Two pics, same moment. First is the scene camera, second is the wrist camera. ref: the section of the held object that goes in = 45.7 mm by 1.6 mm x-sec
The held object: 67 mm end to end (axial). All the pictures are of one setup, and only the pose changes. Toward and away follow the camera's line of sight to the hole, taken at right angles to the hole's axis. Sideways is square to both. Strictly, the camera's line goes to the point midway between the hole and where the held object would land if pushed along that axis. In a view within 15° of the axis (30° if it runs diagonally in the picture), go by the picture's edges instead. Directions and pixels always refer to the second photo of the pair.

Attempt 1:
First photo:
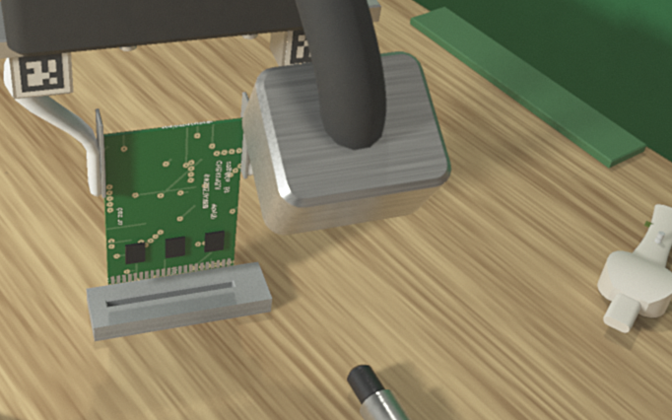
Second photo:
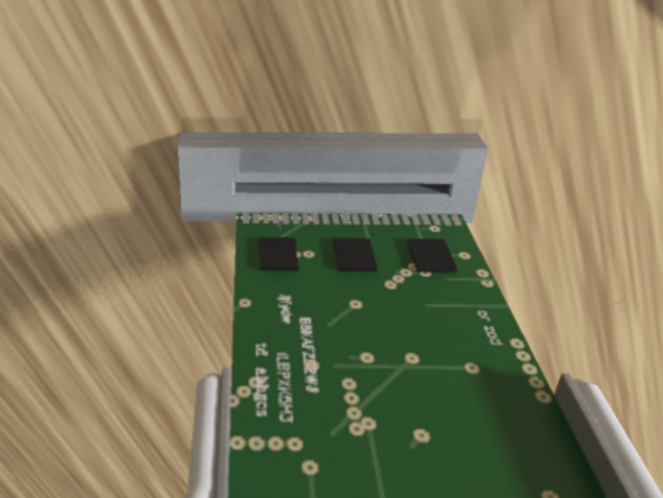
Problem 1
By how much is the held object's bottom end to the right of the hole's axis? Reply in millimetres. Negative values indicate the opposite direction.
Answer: 0.0

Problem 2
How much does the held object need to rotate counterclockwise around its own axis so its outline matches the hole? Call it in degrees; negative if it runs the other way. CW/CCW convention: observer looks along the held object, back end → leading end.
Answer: 0

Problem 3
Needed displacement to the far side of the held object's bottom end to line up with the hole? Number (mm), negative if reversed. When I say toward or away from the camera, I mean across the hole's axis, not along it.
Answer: 0.0

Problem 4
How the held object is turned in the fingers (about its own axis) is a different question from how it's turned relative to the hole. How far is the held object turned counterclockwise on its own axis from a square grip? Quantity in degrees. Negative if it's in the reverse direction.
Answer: 0

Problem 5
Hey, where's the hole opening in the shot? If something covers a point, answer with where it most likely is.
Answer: (341, 189)

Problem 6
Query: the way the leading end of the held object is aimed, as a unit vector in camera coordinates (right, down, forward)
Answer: [0.03, -0.49, 0.87]

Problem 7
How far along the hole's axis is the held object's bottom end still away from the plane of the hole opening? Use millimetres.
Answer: 10.2 mm

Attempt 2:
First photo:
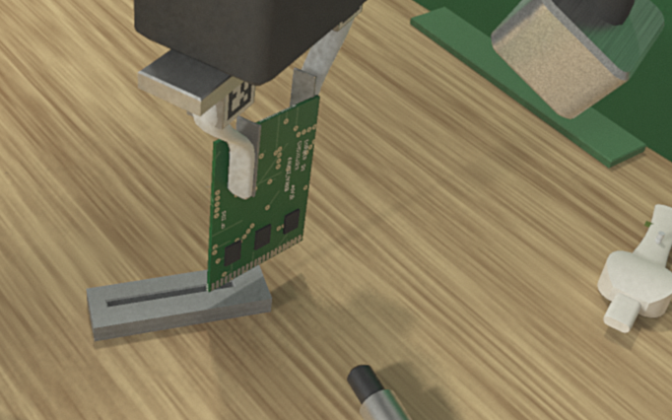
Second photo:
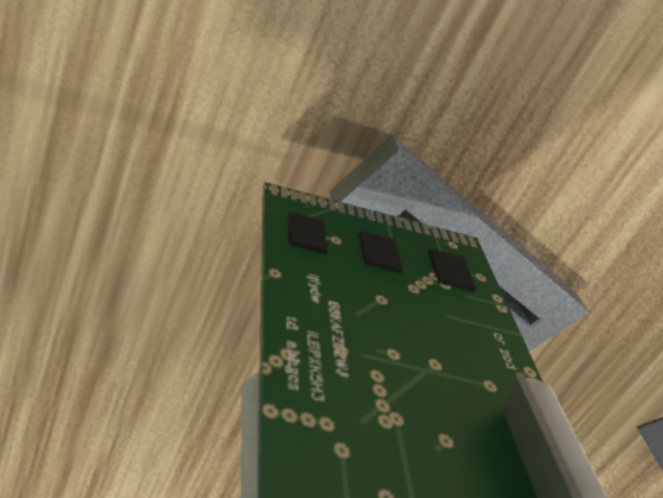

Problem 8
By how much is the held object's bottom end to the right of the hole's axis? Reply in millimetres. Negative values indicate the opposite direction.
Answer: -15.0

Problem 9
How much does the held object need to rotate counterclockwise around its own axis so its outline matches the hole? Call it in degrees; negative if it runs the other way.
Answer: -25

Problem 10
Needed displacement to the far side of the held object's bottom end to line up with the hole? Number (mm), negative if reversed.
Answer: 28.6

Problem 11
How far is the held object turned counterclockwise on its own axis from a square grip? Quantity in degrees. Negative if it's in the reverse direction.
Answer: -16

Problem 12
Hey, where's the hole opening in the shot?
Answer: (471, 271)

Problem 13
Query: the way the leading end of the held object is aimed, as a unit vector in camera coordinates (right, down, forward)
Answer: [0.06, -0.51, 0.86]

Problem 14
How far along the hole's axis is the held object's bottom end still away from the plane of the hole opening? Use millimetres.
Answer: 5.9 mm

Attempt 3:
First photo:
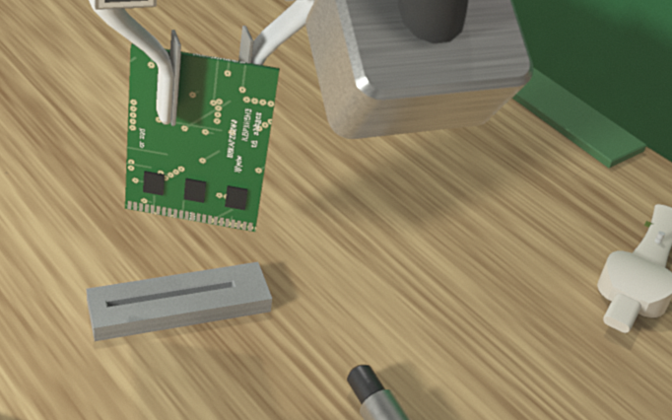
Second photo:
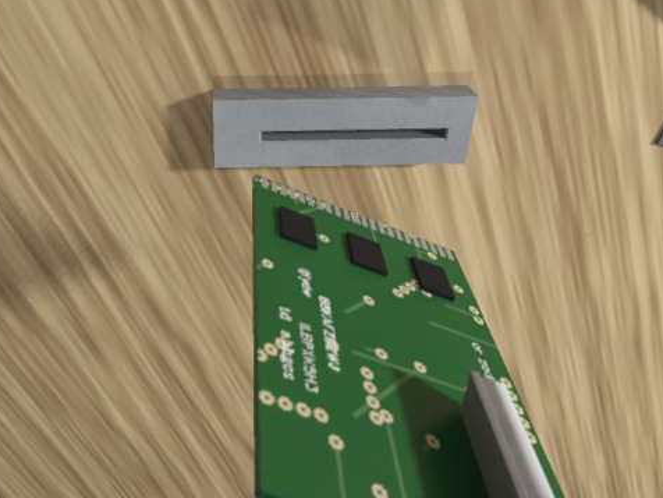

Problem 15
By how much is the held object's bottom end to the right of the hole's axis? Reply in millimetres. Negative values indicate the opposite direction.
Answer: -5.9

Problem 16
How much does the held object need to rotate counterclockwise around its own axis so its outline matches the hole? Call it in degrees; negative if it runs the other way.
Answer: 24

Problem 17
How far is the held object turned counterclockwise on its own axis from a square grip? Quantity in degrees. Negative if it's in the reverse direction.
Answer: -24

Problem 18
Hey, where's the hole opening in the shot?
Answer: (353, 135)

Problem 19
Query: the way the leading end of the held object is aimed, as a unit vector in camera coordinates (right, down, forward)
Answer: [0.03, -0.49, 0.87]

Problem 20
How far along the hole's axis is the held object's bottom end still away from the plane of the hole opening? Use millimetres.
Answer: 35.5 mm

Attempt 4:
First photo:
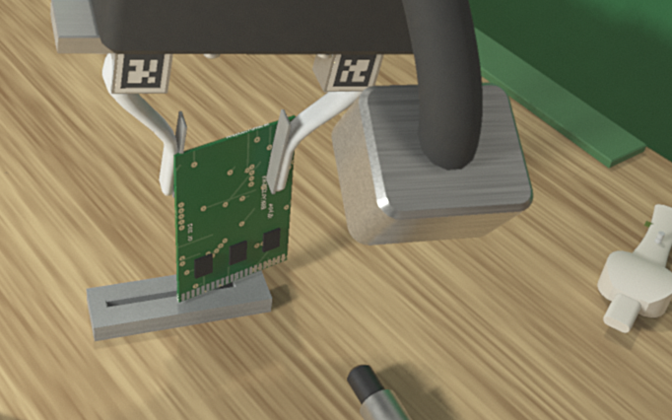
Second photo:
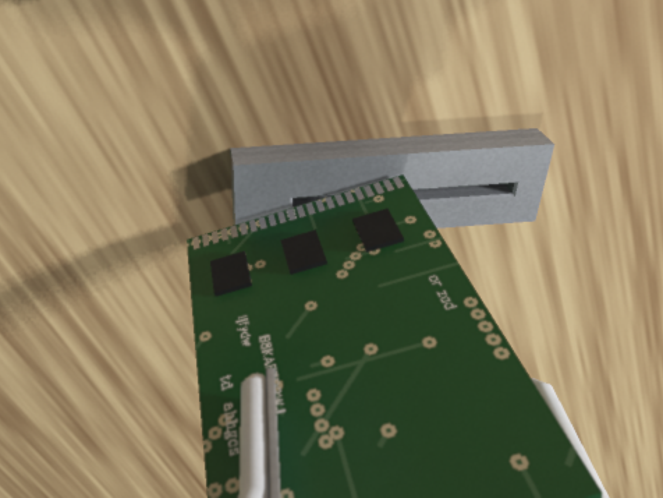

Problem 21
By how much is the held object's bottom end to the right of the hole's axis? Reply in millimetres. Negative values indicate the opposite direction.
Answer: -21.5

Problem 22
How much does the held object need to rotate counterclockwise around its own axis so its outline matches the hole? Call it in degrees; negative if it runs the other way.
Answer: -15

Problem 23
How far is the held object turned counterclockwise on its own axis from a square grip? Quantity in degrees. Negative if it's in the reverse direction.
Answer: 16

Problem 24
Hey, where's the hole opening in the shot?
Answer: (404, 197)

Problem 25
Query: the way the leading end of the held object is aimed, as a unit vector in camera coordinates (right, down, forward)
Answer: [-0.10, -0.52, 0.85]

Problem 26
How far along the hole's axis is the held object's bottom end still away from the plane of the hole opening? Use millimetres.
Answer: 1.8 mm
